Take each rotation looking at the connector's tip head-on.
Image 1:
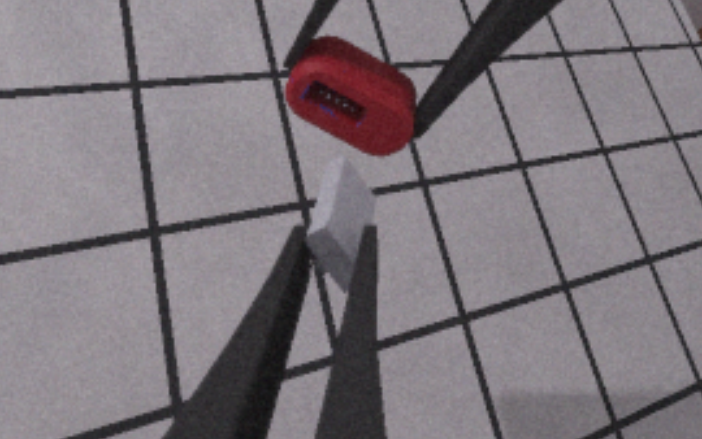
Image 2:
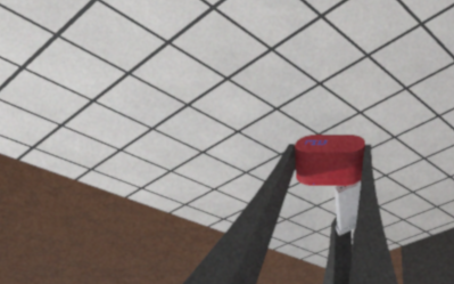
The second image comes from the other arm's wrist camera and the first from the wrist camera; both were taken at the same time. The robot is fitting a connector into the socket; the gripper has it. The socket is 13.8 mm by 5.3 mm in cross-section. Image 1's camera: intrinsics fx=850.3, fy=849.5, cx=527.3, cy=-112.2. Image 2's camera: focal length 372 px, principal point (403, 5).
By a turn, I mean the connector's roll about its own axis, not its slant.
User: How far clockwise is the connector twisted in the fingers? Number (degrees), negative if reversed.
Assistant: 30
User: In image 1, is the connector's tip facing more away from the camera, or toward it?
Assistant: away
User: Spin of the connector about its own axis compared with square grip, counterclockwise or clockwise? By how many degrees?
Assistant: clockwise, 30 degrees
